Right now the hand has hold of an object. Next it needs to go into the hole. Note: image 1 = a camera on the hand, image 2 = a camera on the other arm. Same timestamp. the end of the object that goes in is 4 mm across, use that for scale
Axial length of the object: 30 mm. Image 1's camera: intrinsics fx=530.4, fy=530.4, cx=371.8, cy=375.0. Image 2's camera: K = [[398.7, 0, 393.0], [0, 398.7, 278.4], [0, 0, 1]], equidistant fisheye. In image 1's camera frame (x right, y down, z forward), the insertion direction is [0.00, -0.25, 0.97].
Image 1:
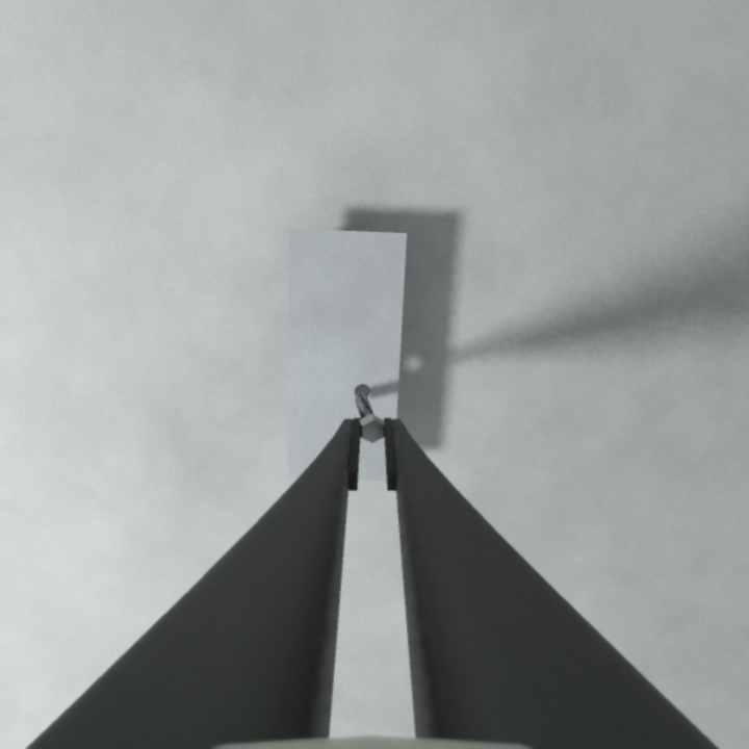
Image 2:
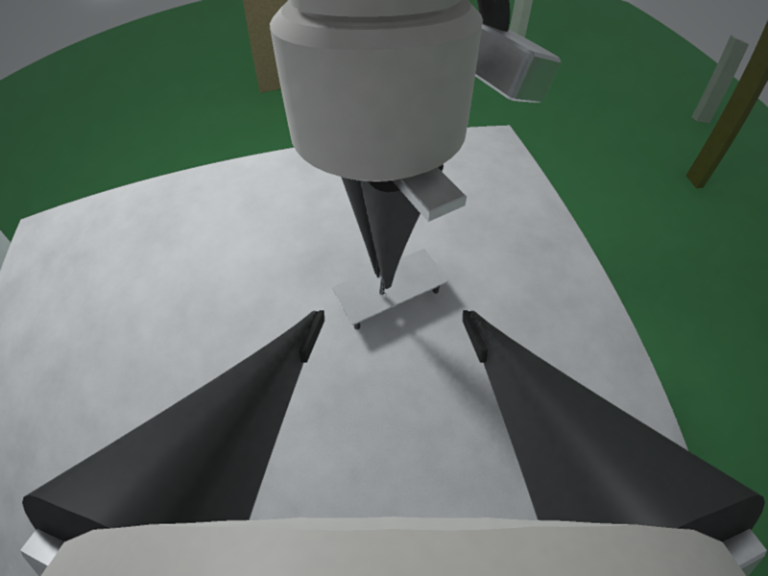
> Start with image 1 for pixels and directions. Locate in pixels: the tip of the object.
(360, 398)
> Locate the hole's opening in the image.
(362, 391)
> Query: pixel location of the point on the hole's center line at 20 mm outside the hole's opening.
(361, 412)
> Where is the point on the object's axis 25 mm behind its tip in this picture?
(370, 425)
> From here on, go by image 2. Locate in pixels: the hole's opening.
(383, 295)
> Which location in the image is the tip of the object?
(381, 292)
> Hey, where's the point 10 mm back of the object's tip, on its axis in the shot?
(382, 286)
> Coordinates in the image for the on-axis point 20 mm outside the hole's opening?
(383, 279)
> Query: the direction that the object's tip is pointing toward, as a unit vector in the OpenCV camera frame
[-0.09, 0.47, 0.88]
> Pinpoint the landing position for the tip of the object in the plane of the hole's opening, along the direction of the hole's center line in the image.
(381, 295)
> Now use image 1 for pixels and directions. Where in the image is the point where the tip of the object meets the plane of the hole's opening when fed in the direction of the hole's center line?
(361, 395)
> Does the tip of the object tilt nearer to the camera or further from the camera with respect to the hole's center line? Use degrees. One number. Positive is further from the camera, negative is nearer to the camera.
1
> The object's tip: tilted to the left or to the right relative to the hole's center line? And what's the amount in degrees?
Left, 7 deg
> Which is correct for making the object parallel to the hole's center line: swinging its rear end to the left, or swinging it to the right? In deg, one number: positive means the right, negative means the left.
-7
